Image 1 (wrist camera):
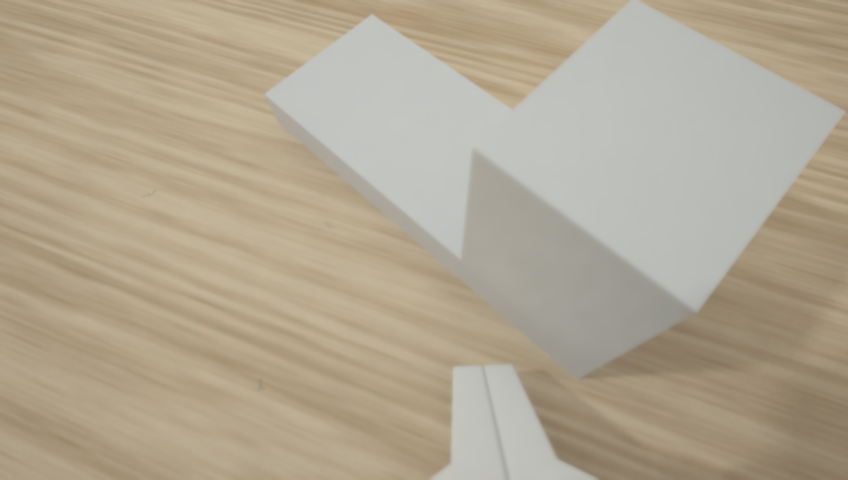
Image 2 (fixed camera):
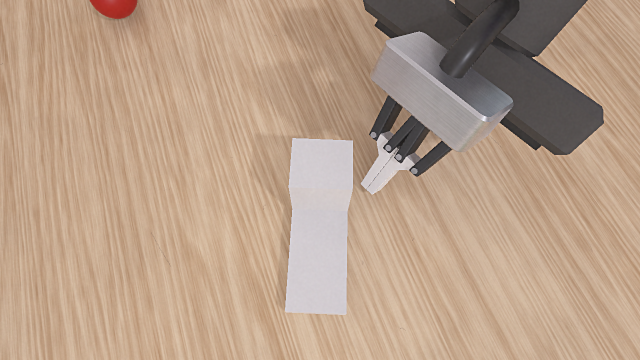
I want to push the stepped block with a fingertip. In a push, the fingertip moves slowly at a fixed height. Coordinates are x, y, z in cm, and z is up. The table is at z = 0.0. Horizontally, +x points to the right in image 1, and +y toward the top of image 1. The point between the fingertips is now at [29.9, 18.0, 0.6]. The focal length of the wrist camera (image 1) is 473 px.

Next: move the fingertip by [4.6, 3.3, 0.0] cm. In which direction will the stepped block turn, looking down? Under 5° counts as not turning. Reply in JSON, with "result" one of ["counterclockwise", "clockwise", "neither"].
{"result": "counterclockwise"}

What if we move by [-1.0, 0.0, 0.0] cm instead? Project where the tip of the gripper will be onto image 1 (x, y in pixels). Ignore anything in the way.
[440, 399]
